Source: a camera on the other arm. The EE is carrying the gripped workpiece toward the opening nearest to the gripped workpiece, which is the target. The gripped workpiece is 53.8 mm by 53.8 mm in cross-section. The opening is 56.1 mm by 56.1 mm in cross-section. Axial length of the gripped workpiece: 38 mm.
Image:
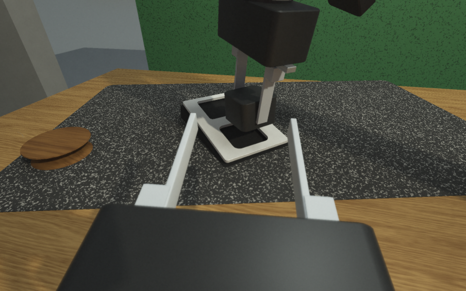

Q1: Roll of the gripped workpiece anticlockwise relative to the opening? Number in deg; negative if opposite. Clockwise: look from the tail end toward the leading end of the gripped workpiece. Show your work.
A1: Across its leading end, its midline runs from (233, 124) to (265, 115)
Matched to the opening, that would run from (233, 124) to (265, 115)
So it's rolled about 0°
So: 0
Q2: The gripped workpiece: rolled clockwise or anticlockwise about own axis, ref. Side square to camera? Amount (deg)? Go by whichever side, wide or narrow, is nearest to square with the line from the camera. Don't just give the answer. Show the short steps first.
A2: Across its leading end, its midline runs from (233, 124) to (265, 115)
Square to the camera, that would run from (231, 120) to (268, 119)
So it's rolled about 33° anticlockwise
So: 33° anticlockwise
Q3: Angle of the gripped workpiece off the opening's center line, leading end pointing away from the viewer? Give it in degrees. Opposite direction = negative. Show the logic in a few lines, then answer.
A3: If it were straight, the gripped workpiece would be seen about 56° from end-on
It's seen about 63° from end-on
Its tail end leans 63 - 56 = 7° away from the viewer, so its leading end points toward the viewer
So: -7
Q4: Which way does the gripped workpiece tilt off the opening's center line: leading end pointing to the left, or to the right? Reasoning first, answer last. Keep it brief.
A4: Leading end at (249, 120)
30 mm back along its center line: (249, 99)
If it were straight, that would be at (252, 101)
The difference has a component of 2.9 px to the left
At about 0.76 px/mm, that's 2.9 / 0.76 = 3.8 mm
Its tail end leans asin(3.8 / 30) = 7° that way, so its leading end points to the right
So: Right
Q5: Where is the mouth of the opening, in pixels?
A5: (243, 132)
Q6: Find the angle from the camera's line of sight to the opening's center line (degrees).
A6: 53
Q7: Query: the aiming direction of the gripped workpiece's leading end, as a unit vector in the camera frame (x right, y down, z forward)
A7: [0.04, 0.83, 0.55]
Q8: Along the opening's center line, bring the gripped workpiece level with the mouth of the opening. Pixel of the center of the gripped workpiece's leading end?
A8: (248, 131)
